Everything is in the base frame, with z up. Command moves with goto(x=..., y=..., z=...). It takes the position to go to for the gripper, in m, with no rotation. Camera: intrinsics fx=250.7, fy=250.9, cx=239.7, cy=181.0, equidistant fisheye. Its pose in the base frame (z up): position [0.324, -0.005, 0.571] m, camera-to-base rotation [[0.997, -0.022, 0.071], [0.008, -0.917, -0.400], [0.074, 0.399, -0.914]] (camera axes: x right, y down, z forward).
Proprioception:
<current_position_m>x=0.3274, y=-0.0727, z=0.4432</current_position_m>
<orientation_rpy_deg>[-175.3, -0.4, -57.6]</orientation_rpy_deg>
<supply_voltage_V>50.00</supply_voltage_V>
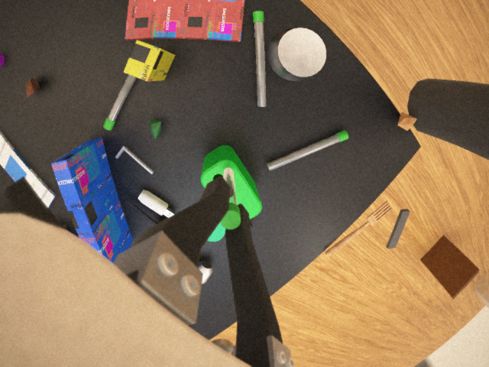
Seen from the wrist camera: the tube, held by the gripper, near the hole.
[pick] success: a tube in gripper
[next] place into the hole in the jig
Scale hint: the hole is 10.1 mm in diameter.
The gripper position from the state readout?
x=0.3274, y=-0.0727, z=0.4432
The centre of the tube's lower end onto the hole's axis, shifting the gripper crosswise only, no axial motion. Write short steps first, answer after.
Now at x=0.3274, y=-0.0727, z=0.4432
Move by x=-0.0085, y=-0.0079, z=0.0000
x: 0.3274 - 0.0085 = 0.3189
y: -0.0727 - 0.0079 = -0.0806
z: 0.4432 + 0.0000 = 0.4432
So: goto(x=0.3189, y=-0.0806, z=0.4432)
